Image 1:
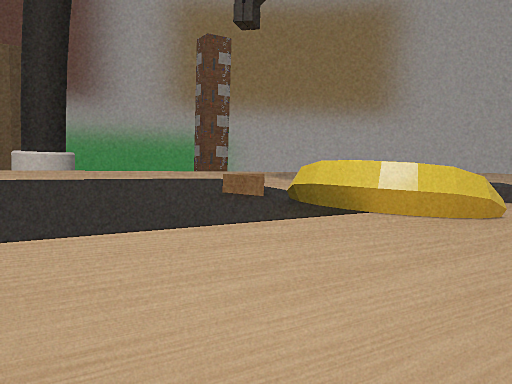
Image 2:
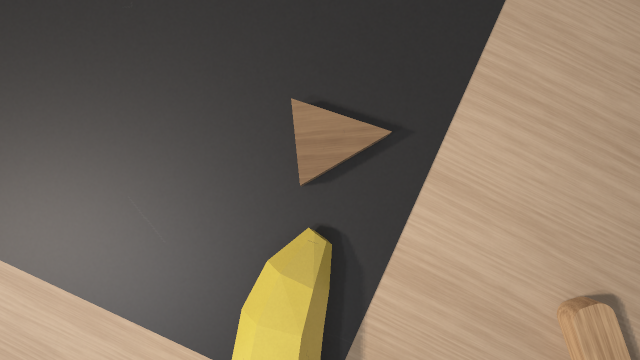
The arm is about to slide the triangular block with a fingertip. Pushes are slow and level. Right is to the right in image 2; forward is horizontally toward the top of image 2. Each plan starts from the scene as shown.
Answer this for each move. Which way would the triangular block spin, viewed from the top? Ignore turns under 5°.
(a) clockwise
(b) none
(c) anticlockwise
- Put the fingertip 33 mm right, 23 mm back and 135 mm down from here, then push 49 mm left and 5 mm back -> b
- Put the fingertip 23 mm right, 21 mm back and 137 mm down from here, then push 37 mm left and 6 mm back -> b
